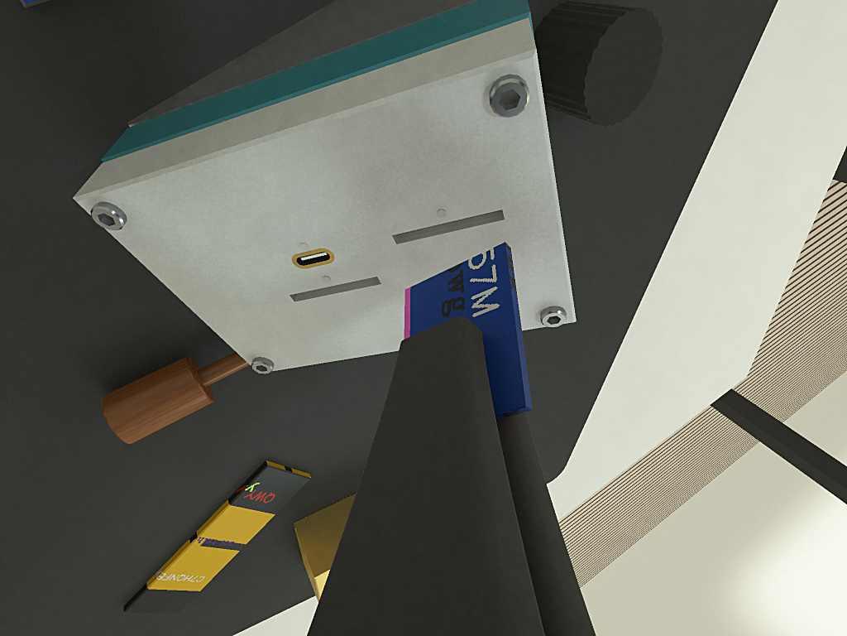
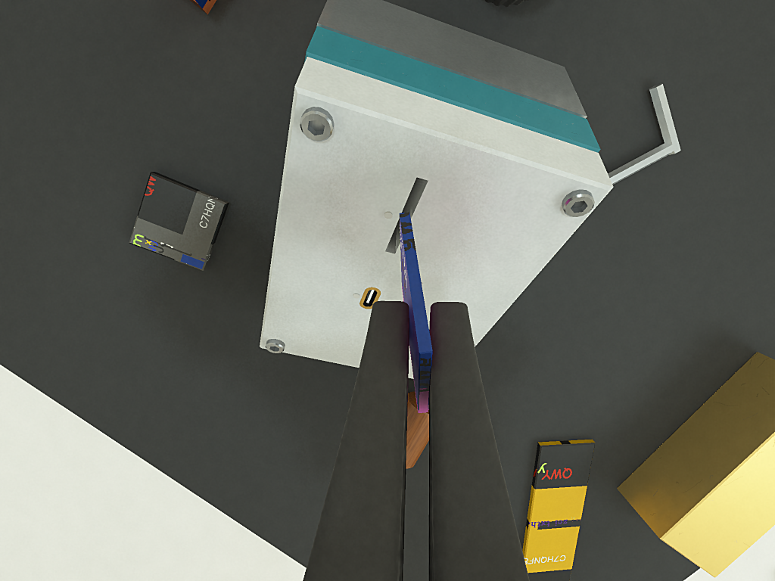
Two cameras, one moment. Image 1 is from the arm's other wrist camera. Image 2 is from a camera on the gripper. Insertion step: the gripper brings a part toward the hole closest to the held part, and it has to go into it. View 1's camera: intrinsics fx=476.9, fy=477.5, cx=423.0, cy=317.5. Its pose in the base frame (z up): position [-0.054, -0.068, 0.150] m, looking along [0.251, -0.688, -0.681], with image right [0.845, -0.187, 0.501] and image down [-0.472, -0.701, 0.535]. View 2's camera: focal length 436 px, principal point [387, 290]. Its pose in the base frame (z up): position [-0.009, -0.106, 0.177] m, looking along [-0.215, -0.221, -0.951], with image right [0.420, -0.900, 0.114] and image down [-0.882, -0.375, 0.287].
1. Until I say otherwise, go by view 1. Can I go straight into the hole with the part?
No. Tilt the part's back end 3 degrees left and 8 degrees to the near side, pivoting on its leading end. Turn it 19 degrees clockwise, as seen from its back end. Move the part 1.7 mm left and 0.5 mm to the far side. Then push it straight in.
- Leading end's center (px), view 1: [454, 269]
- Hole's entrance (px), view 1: [447, 227]
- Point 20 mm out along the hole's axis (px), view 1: [445, 296]
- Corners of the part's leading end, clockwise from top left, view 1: [404, 288], [505, 241], [510, 247], [411, 293]
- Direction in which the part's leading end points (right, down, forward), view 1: [-0.01, -0.85, 0.53]
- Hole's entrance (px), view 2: [404, 219]
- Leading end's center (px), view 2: [405, 252]
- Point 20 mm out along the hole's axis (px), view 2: [401, 280]
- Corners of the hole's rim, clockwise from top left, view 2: [416, 177], [428, 180], [395, 253], [385, 251]
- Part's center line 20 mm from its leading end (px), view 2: [416, 329]
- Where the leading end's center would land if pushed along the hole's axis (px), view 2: [407, 213]
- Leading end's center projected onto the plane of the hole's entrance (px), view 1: [455, 225]

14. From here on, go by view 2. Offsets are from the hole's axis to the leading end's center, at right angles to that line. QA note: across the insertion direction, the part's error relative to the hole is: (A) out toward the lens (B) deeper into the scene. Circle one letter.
A

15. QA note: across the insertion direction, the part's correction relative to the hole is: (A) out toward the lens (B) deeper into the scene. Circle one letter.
B
